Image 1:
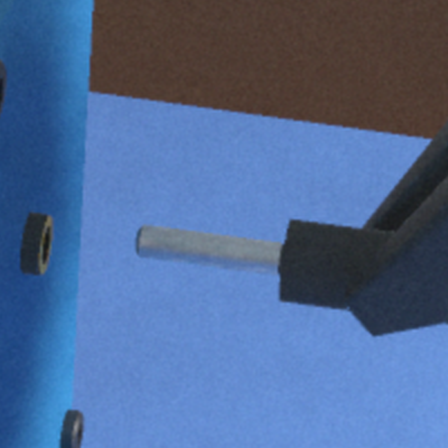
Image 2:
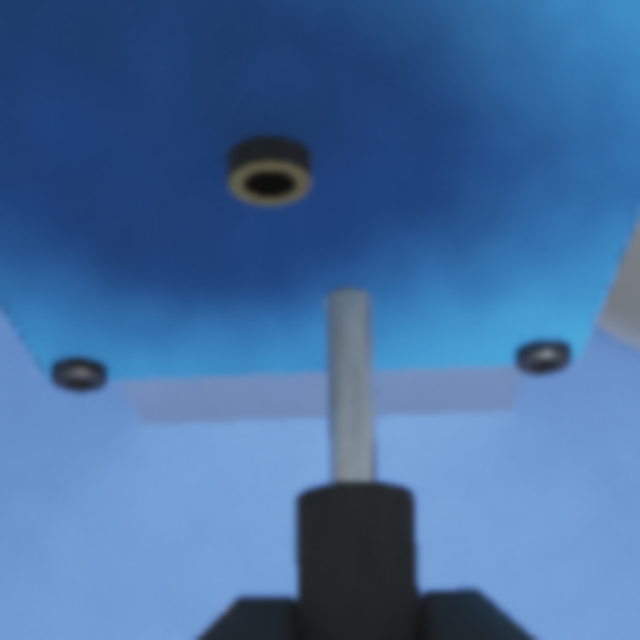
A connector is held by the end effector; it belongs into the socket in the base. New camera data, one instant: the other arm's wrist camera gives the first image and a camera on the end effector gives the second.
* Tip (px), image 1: [137, 240]
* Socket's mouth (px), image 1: [45, 245]
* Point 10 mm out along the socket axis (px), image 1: [129, 256]
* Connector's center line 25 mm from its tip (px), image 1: [343, 267]
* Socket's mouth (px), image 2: [269, 184]
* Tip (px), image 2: [347, 293]
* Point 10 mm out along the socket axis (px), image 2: [272, 292]
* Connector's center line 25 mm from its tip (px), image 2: [357, 581]
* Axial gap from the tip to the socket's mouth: 9.8 mm
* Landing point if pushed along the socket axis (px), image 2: [344, 187]
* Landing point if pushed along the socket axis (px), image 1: [57, 229]
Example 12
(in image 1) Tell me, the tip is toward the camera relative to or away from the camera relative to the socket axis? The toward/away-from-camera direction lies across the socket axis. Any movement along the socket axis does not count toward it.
Away
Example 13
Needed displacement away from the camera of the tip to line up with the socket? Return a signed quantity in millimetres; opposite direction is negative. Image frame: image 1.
-6.1
